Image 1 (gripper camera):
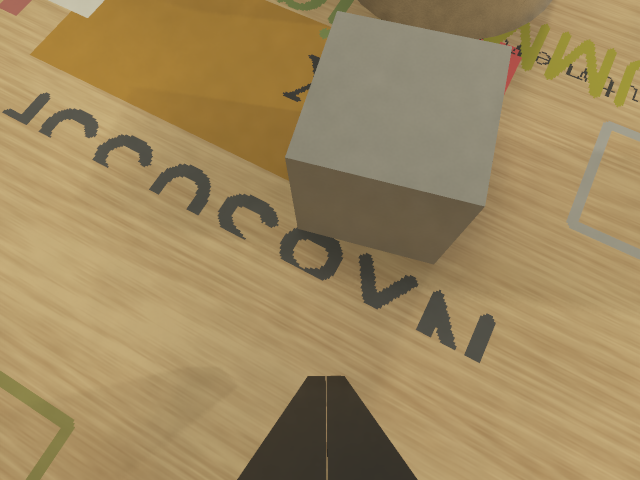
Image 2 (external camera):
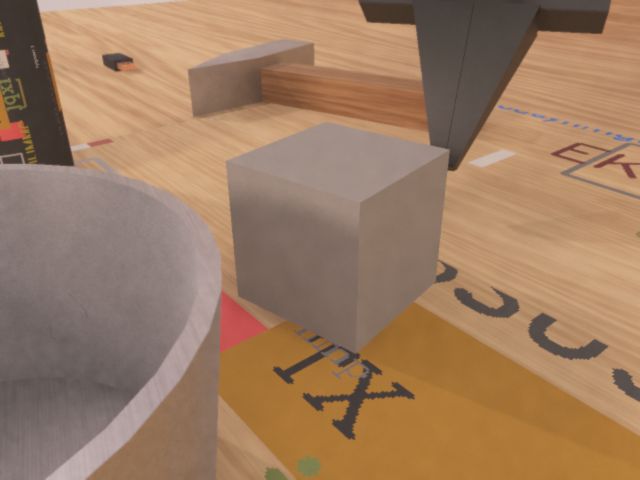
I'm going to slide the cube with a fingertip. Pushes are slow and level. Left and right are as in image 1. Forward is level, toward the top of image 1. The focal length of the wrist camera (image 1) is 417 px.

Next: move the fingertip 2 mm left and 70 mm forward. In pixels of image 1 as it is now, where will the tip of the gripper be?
[318, 152]

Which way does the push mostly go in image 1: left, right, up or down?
up

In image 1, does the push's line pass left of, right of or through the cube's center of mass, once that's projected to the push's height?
Left of it

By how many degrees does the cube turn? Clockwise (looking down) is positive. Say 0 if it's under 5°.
30
